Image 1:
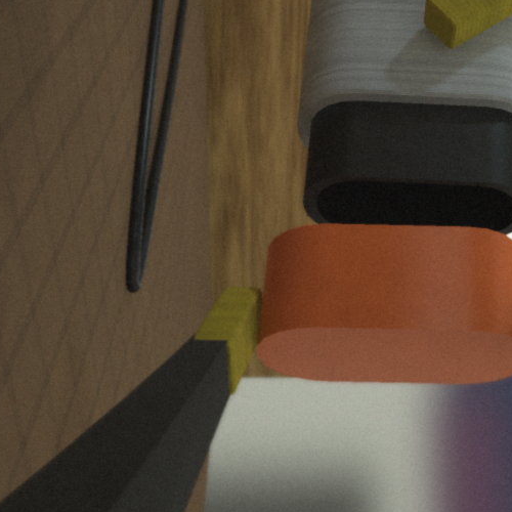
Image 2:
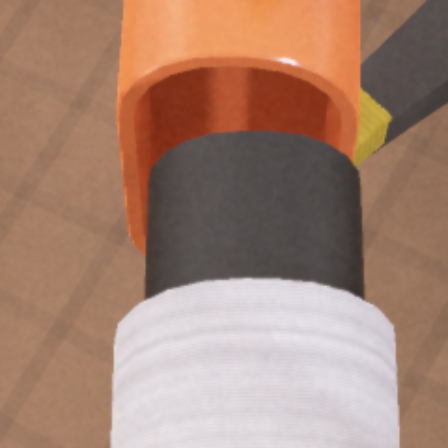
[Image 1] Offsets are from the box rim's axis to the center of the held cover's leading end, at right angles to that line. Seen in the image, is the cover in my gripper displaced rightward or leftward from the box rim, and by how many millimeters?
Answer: Leftward, 3.9 mm
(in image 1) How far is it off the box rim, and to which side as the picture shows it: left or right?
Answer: 3.9 mm to the left
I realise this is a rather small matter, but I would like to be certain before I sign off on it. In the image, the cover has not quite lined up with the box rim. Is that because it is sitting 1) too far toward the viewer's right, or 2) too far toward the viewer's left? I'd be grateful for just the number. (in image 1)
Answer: 2
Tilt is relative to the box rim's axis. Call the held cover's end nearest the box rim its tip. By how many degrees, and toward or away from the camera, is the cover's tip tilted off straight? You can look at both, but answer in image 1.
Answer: 2 degrees, away from the camera.
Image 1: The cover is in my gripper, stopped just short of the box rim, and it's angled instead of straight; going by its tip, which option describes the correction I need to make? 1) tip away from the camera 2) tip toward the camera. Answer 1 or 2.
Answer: 2
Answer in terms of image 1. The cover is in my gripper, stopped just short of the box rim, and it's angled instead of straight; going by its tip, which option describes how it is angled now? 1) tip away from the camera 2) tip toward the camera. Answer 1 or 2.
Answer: 1
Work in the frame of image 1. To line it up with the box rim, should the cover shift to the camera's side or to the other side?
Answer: the camera's side
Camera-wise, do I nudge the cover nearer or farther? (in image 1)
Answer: nearer
